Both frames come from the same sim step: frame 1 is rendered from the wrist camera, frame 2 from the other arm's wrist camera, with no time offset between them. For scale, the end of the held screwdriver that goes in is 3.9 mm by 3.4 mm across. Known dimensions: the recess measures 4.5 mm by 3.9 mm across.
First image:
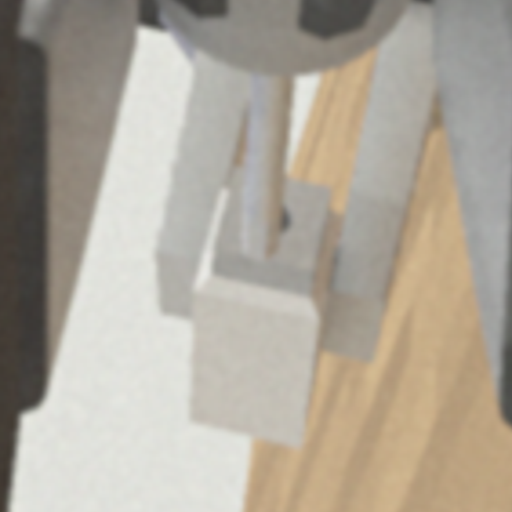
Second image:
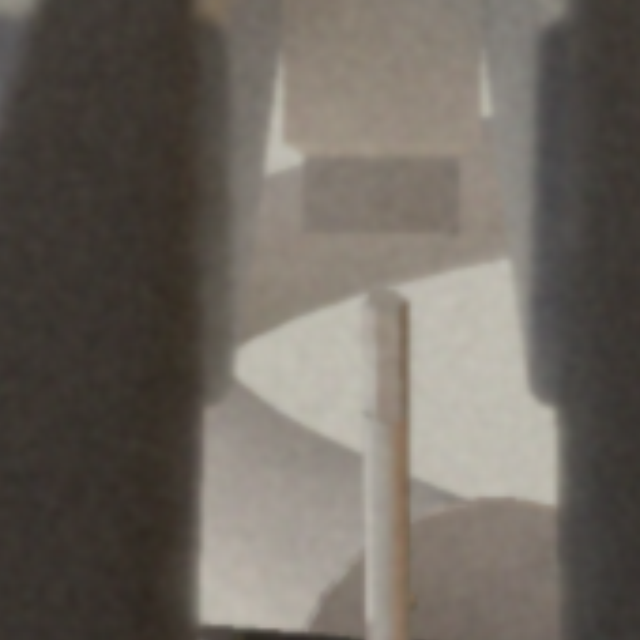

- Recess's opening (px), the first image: (272, 217)
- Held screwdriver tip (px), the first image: (260, 245)
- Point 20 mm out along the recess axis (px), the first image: (283, 111)
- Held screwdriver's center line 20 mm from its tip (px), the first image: (267, 157)
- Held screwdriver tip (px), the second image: (385, 299)
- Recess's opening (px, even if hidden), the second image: (381, 206)
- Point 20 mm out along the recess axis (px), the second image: (379, 462)
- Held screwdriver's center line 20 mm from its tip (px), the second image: (387, 514)
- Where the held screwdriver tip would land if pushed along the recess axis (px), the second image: (386, 158)
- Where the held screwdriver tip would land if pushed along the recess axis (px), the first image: (255, 304)
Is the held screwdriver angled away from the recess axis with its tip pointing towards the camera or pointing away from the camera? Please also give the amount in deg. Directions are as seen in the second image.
7.7° towards
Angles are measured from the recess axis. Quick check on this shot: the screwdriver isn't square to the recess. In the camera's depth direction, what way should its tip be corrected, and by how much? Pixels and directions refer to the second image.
Away from the camera, 7.7°
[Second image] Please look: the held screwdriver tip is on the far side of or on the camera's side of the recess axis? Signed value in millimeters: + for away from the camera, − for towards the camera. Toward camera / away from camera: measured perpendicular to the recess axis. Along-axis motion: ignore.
10.7
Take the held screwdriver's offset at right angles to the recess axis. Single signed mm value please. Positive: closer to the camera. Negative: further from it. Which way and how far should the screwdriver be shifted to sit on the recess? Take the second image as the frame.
10.7
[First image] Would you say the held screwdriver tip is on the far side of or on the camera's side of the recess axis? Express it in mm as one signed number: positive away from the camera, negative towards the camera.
-10.6
